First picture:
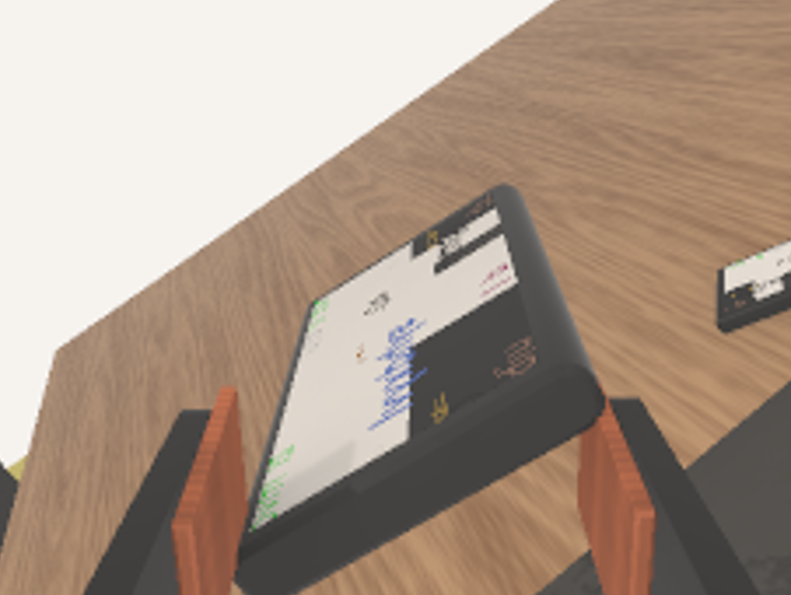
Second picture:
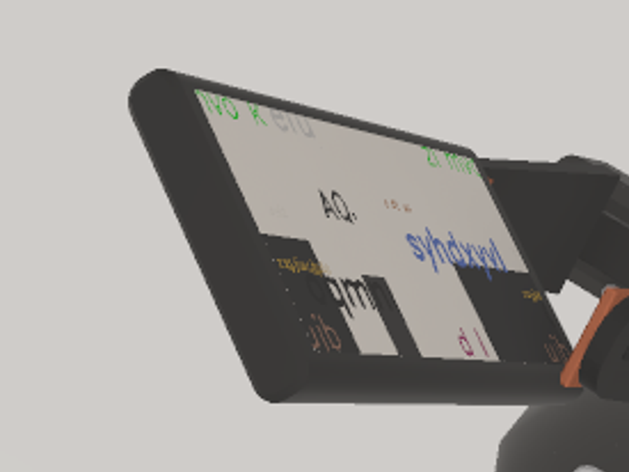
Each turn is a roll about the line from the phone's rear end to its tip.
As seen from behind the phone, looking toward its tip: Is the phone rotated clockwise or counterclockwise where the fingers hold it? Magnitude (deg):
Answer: 31 deg counterclockwise
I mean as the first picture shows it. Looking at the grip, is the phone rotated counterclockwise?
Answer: Yes
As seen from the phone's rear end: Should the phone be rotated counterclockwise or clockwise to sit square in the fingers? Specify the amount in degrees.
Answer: 31 deg clockwise
